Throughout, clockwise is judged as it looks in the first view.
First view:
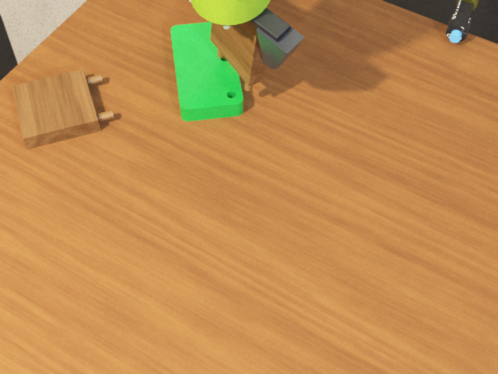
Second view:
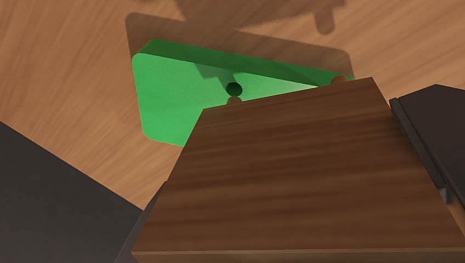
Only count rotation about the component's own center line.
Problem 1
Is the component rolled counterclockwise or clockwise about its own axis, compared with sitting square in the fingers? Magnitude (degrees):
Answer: 13° clockwise

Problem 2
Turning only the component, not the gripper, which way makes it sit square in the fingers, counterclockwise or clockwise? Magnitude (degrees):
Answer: 13° counterclockwise
